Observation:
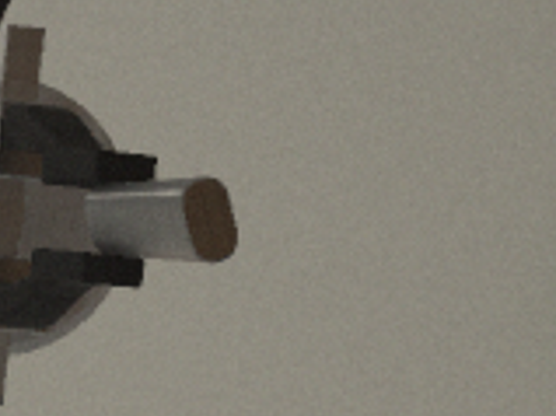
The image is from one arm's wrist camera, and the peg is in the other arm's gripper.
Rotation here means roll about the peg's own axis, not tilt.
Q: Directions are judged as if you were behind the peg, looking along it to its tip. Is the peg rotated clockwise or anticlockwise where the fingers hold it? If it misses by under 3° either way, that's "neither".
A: Clockwise
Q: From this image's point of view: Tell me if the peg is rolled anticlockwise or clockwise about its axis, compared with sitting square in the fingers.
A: Anticlockwise
